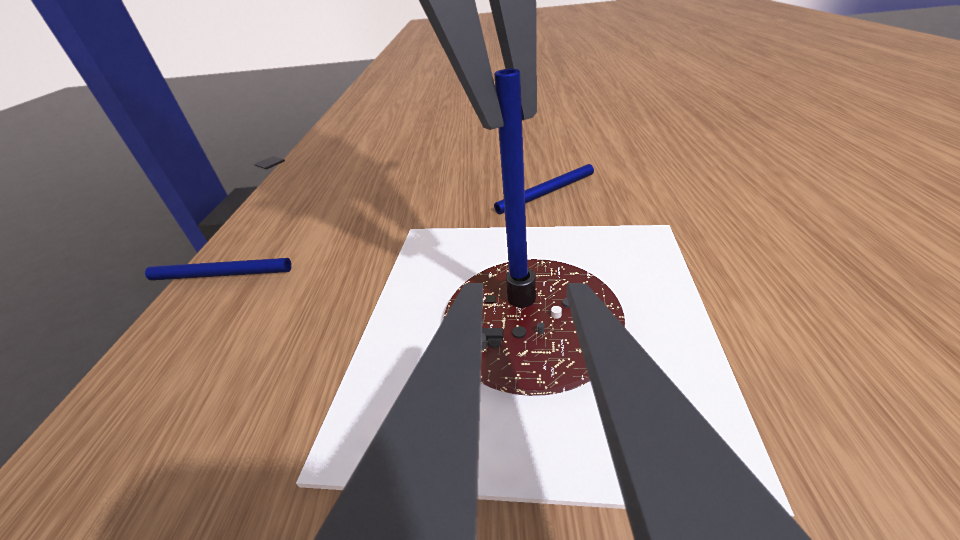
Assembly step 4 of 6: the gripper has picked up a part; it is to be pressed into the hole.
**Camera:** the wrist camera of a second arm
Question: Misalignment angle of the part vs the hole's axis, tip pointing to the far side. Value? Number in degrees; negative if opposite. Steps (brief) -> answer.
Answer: Tip at [518, 272]
50 mm back along its center line: [513, 180]
If it were straight, that would be at [513, 180]
The difference has a component of 0.0 px to the near side
At about 1.09 px/mm, that's 0.0 / 1.09 = 0.0 mm
Its upper end leans asin(0.0 / 50) = 0° that way
=> 0
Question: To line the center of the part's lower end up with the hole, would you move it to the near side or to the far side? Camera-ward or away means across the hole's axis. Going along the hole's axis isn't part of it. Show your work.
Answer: Tip at [518, 272], hole at [520, 275]
Gap along the axis ≈ 3.7 mm
Pushed straight in, it lands at [518, 278]
Its miss has a component of 2.6 px to the near side
Scale that way ≈ 1.26 px/mm
Offset = 2.6 / 1.26 = 2.1 mm
=> Far side
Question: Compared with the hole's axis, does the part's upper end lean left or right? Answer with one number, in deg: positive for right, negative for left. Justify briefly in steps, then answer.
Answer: Tip at [518, 272]
50 mm back along its center line: [513, 180]
If it were straight, that would be at [513, 180]
The difference has a component of 0.3 px left
At about 2.37 px/mm, that's 0.3 / 2.37 = 0.1 mm
Its upper end leans asin(0.1 / 50) = 0° that way
=> 0
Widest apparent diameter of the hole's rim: 19 px
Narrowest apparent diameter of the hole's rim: 12 px
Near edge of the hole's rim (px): [520, 281]
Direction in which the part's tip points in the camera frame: [0.08, 0.77, 0.63]
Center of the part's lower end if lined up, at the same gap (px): [520, 269]
